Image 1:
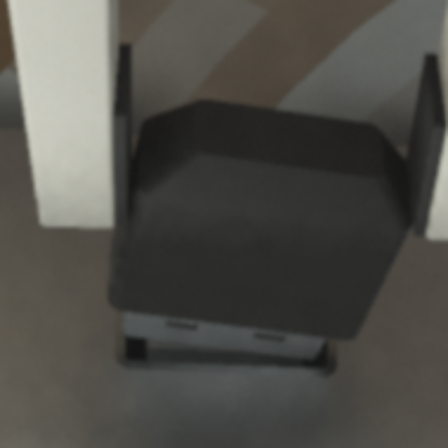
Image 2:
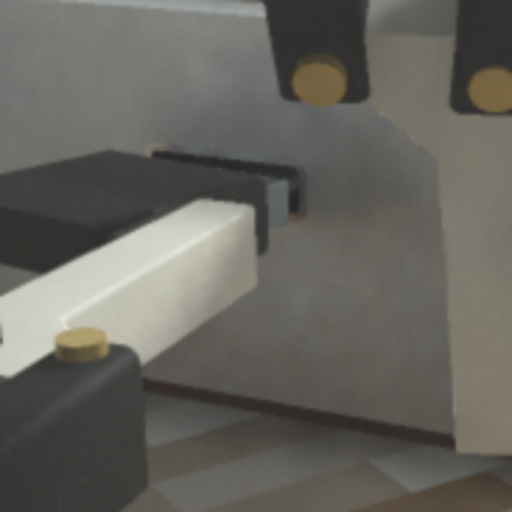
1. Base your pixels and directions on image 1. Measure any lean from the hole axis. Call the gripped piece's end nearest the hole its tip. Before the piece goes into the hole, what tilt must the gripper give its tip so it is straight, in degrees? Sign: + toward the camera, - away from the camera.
+1.7°
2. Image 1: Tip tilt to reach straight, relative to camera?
1.7° toward the camera.
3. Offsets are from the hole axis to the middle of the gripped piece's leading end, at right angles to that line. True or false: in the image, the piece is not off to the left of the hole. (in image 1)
False
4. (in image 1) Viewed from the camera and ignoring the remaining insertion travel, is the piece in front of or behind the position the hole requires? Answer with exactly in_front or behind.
behind
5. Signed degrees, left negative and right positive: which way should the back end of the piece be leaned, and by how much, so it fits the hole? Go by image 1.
-8.7°
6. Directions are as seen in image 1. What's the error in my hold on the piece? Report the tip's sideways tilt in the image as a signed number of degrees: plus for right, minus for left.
-8.7°
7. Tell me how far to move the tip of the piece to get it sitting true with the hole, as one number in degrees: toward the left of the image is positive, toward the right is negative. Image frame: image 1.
-8.7°
